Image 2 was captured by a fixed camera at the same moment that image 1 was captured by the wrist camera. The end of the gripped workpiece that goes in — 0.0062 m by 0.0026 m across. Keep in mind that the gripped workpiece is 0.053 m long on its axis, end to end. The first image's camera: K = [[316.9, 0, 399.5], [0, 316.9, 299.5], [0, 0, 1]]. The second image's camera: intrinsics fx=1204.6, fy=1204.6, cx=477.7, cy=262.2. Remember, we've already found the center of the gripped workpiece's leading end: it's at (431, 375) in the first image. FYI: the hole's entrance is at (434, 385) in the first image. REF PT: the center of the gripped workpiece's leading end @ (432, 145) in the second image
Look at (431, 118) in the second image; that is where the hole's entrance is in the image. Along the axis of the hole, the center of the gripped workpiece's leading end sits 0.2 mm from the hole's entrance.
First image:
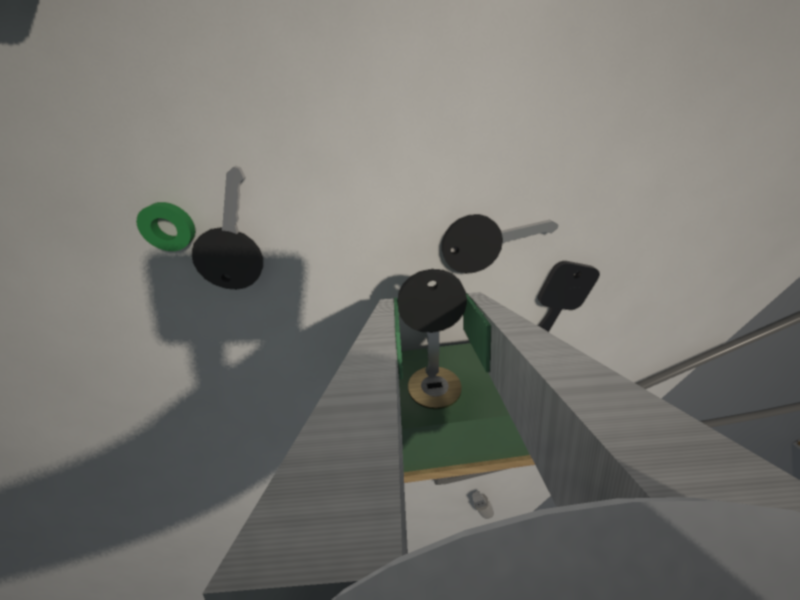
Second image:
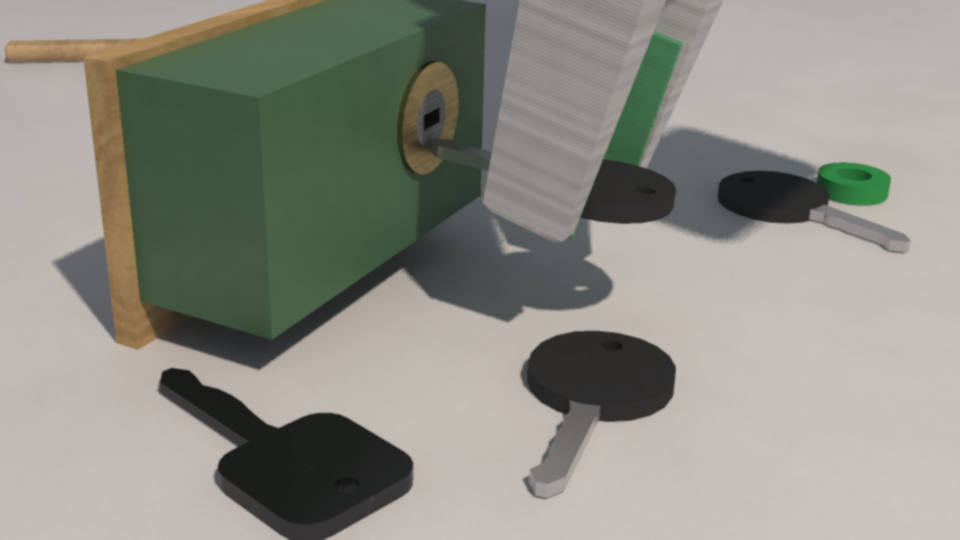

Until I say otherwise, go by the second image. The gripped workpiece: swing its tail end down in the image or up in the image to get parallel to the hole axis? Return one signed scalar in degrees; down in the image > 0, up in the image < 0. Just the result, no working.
-3
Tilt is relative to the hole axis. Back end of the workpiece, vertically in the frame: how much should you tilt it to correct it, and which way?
3°, up
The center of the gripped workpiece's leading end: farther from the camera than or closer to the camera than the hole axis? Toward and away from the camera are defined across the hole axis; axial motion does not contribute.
farther
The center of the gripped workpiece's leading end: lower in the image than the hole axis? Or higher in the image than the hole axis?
lower
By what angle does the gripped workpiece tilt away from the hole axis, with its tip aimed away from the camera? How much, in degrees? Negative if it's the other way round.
0
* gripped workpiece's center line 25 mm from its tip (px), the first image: (431, 331)
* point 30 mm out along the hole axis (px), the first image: (435, 332)
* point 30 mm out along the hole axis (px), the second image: (563, 143)
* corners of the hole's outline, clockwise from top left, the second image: (423, 115), (439, 106), (439, 122), (423, 131)
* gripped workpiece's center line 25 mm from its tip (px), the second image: (539, 172)
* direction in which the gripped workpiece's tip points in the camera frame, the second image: [-0.88, -0.26, 0.40]
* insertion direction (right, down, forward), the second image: [-0.89, -0.21, 0.41]
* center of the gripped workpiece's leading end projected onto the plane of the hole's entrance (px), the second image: (431, 145)
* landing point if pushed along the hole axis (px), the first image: (431, 375)
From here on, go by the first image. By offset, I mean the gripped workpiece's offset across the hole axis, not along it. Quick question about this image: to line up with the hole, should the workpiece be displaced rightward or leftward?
It should be displaced rightward.
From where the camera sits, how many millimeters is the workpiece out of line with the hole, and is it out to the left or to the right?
1 mm, to the left
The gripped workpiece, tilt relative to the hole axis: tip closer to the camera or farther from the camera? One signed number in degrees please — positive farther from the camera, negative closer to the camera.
-3
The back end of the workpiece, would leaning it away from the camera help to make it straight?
No
